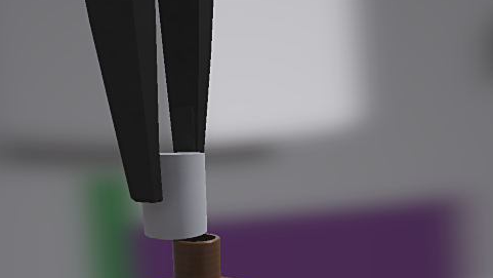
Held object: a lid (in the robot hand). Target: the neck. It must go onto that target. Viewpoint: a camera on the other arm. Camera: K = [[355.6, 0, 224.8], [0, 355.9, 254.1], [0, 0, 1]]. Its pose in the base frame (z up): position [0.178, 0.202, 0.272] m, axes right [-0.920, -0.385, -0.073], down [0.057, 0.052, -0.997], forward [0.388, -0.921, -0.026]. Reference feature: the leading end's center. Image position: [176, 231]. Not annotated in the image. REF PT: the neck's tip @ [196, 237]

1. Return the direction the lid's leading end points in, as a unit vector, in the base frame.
[0.16, -0.24, -0.96]
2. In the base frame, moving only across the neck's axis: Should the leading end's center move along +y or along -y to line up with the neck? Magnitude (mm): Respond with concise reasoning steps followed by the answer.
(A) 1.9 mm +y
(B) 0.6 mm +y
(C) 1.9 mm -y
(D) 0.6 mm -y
Move right ≈ 6.3 mm, along [-0.87, -0.48, -0.04]
Move to the far side ≈ -5.7 mm, along [0.46, -0.86, 0.23]
y: 6.3 × -0.48 + -5.7 × -0.86 = 1.9 mm
So: A
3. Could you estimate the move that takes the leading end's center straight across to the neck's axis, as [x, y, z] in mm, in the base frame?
[-8.1, 1.8, -1.6]
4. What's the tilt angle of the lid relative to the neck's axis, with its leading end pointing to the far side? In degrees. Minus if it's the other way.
3
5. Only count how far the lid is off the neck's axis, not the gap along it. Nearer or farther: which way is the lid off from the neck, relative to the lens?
Farther
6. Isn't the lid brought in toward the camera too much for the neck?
No
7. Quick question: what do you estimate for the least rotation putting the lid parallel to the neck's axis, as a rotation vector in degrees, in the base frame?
[3, 1, 0]
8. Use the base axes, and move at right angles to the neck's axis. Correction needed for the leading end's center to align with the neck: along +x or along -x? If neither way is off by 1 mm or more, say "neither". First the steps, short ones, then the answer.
Move right ≈ 6.3 mm, along [-0.87, -0.48, -0.04]
Move to the far side ≈ -5.7 mm, along [0.46, -0.86, 0.23]
x: 6.3 × -0.87 + -5.7 × 0.46 = -8.1 mm
So: -x
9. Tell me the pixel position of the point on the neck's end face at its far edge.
[195, 233]
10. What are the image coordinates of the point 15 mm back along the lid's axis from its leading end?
[173, 185]
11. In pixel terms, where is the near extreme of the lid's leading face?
[175, 240]
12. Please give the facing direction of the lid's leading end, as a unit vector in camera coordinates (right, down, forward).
[0.02, 0.95, 0.31]
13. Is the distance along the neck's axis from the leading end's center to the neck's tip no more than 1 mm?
yes
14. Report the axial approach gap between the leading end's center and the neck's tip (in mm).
0.9
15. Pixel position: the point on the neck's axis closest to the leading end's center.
[196, 234]
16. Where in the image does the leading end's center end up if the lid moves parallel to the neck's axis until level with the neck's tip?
[176, 234]
